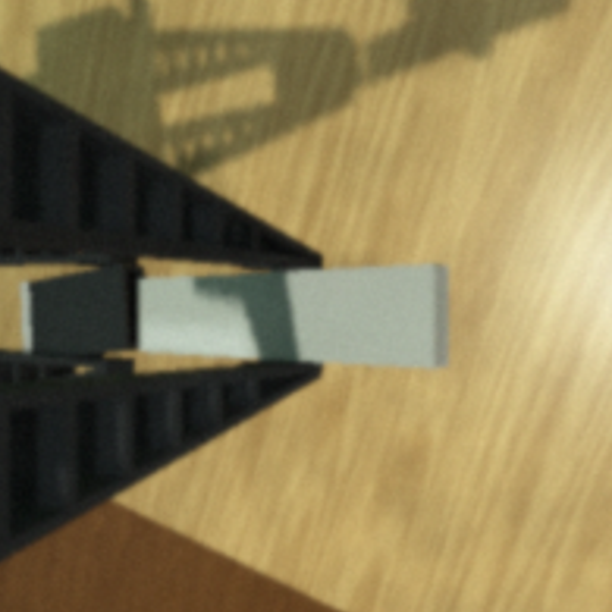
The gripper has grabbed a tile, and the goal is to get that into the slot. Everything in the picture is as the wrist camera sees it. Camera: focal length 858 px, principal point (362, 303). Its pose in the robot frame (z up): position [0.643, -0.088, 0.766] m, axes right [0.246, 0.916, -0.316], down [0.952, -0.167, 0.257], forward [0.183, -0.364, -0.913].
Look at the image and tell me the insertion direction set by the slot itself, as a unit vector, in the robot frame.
[0.00, -0.97, -0.23]
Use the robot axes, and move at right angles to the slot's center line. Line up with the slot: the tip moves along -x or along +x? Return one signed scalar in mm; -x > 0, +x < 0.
+2.5
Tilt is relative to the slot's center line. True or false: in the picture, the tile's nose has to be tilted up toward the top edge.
False
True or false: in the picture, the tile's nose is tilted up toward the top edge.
True
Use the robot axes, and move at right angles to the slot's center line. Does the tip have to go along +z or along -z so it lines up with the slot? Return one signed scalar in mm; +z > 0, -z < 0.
-0.7
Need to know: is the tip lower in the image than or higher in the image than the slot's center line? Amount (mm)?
2.6 mm lower
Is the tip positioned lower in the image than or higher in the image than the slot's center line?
lower
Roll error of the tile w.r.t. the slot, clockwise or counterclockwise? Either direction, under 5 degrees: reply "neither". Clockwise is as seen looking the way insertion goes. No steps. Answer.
neither
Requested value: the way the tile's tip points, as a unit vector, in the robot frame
[-0.04, -0.92, -0.40]
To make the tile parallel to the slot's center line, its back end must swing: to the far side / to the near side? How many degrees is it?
9.9 degrees to the far side
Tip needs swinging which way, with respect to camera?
Toward the camera.
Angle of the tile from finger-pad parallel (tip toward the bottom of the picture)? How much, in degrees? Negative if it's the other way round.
0.0
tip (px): (146, 315)
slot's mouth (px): (136, 306)
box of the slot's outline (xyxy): [126, 269, 145, 343]
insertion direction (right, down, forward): [-0.82, 0.10, 0.56]
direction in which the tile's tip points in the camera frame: [-0.72, 0.01, 0.69]
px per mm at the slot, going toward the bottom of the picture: 3.9
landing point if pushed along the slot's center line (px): (136, 316)
